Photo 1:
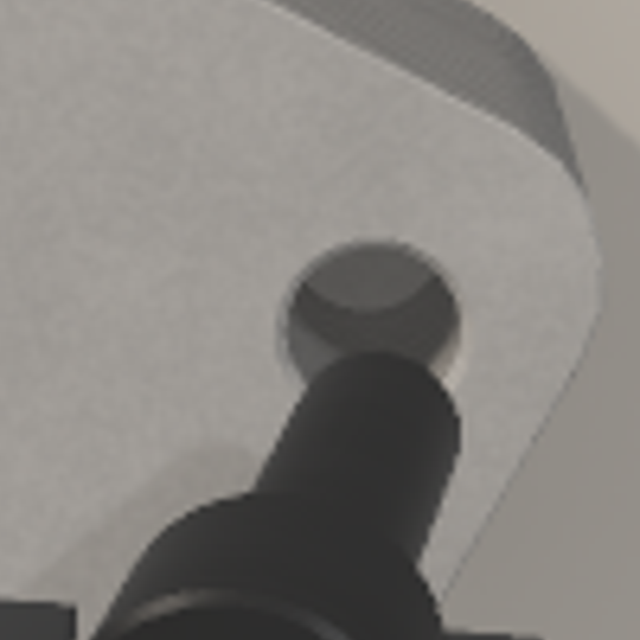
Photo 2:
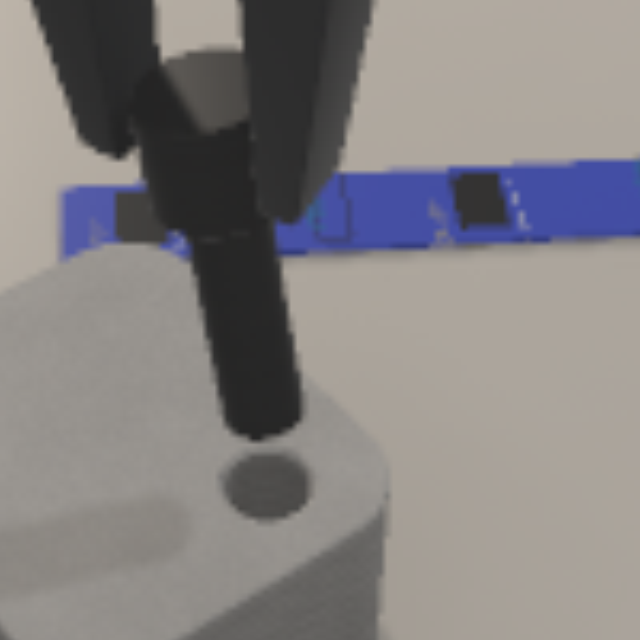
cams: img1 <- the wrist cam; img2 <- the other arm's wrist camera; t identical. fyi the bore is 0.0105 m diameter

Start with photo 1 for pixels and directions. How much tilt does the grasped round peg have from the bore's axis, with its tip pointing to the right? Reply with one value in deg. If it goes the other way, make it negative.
+9
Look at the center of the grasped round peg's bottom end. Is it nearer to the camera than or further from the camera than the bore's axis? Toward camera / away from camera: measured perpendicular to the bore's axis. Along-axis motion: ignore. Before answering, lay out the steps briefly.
Photo 1: tip at (377, 432), bore at (373, 334)
Photo 2: tip at (263, 411), bore at (267, 482)
Let g be the gap along the axis, d the offset away from photo 1's camera, and s the offset to the right in photo 1
s ≈ -0.2 mm
In photo 1 it looks 5.5 mm out along the axis: 0.31 g + 0.95 d = 5.5
In photo 2 it looks 8.1 mm out along the axis: 0.64 g - 0.72 d - 0.26 s = 8.1
Solving: g = 14.0 mm, d = 1.2 mm
Final answer: Further
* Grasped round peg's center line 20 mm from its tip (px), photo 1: (320, 559)
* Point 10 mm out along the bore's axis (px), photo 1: (377, 389)
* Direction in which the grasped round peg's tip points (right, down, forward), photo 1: [0.17, -0.35, 0.92]
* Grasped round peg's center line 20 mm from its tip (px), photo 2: (239, 278)
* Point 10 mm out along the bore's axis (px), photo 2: (268, 427)
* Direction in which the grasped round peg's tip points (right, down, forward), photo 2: [0.16, 0.77, 0.62]
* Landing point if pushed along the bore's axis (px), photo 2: (262, 489)
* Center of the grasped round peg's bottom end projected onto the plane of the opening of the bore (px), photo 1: (371, 353)
